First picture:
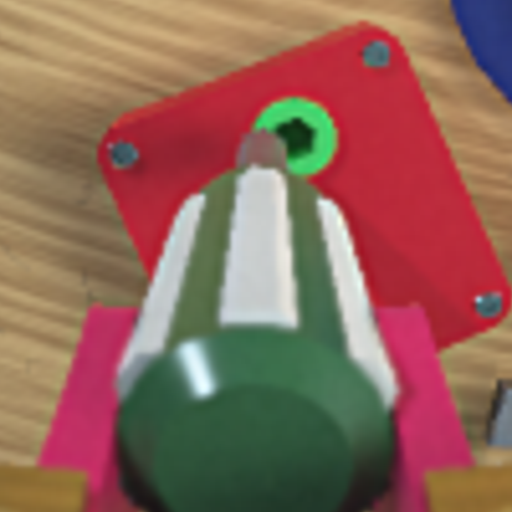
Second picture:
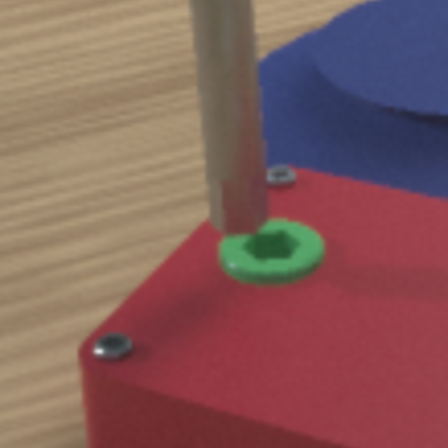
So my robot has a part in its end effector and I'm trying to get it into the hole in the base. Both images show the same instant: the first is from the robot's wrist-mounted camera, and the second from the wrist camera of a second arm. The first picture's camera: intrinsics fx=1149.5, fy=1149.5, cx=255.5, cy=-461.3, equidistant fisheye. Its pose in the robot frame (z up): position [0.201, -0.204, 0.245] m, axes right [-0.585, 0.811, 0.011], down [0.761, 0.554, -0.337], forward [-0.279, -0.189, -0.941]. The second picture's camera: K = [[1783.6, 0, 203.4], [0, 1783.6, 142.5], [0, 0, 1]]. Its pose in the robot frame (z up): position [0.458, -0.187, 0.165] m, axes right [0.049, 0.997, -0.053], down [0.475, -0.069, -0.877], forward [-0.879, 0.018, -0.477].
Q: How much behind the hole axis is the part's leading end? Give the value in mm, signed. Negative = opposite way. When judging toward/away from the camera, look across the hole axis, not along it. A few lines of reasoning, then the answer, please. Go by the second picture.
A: Tip at [240, 225], hole at [271, 245]
Gap along the axis ≈ 6.4 mm
Pushed straight in, it lands at [242, 261]
Its miss has a component of 15.0 px toward the viewer
Scale that way ≈ 3.54 px/mm
Offset = 15.0 / 3.54 = 4.2 mm
Final answer: -4.2

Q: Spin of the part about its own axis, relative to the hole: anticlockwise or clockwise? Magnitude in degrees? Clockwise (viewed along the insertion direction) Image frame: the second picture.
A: Clockwise, 2°

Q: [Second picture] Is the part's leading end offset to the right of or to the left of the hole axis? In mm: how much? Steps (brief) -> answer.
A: Tip at [240, 225], hole at [271, 245]
Gap along the axis ≈ 6.4 mm
Pushed straight in, it lands at [242, 261]
Its miss has a component of 29.7 px to the left
Scale that way ≈ 6.64 px/mm
Offset = 29.7 / 6.64 = 4.5 mm
Final answer: Left, 4.5 mm

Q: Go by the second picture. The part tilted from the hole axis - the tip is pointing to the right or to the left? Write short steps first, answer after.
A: Tip at [240, 225]
30 mm back along its center line: [224, 41]
If it were straight, that would be at [231, 41]
The difference has a component of 6.6 px to the left
At about 7.15 px/mm, that's 6.6 / 7.15 = 0.9 mm
Its rear end leans asin(0.9 / 30) = 2° that way, so its tip points to the right
Final answer: Right
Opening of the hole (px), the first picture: [294, 139]
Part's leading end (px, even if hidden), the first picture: [262, 148]
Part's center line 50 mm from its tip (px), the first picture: [260, 202]
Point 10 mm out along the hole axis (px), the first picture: [296, 149]
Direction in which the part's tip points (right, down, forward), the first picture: [0.01, 0.36, 0.93]
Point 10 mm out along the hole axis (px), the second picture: [269, 188]
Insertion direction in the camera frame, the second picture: [0.05, 0.88, 0.48]
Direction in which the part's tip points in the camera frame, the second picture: [0.08, 0.88, 0.47]
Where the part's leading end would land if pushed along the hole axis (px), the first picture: [261, 142]
